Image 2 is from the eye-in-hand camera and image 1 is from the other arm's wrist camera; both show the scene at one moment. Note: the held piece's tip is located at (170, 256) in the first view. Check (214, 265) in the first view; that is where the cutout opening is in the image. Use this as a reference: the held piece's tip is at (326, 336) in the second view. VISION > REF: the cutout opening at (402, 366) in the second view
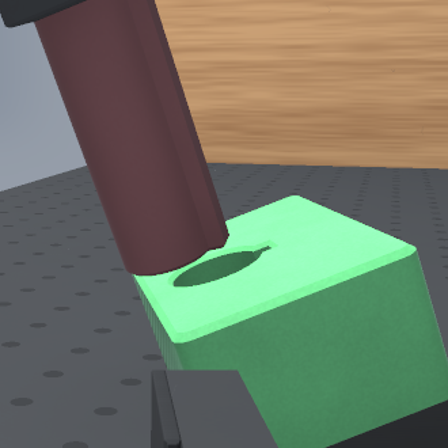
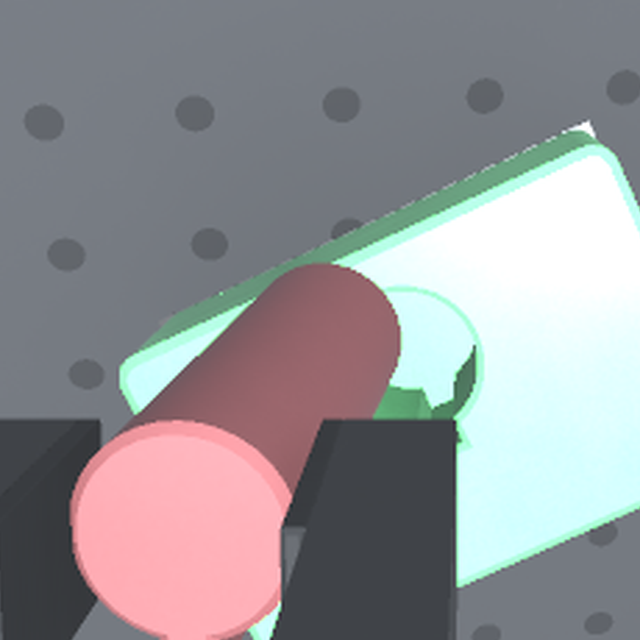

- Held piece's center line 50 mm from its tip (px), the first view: (94, 39)
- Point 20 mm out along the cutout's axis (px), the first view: (186, 186)
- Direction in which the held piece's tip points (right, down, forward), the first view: [0.34, 0.88, 0.35]
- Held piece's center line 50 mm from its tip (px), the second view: (237, 460)
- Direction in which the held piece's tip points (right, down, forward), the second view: [0.08, -0.23, 0.97]
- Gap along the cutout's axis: 7.5 mm
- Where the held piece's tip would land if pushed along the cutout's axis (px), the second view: (332, 325)
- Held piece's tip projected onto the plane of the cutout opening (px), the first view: (181, 287)
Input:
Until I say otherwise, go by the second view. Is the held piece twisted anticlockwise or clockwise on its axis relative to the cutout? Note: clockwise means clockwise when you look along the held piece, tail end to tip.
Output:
Clockwise
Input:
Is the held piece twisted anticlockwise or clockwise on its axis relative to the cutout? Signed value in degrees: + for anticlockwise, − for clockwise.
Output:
-25.0
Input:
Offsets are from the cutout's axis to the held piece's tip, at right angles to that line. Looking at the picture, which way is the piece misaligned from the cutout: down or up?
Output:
Up
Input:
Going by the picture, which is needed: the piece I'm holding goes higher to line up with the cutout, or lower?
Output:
lower
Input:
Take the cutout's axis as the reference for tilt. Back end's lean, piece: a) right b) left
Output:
b
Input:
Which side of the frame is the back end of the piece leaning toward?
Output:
Left
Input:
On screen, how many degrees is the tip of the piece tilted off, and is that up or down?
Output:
2.3°, up
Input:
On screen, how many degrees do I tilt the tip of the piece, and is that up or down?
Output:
2.3°, down
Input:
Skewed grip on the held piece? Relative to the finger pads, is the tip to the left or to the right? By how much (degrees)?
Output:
Right, 4.6°
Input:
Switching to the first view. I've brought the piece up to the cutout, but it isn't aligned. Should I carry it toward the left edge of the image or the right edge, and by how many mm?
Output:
The right edge, 8.8 mm
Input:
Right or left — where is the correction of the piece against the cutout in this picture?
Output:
Right
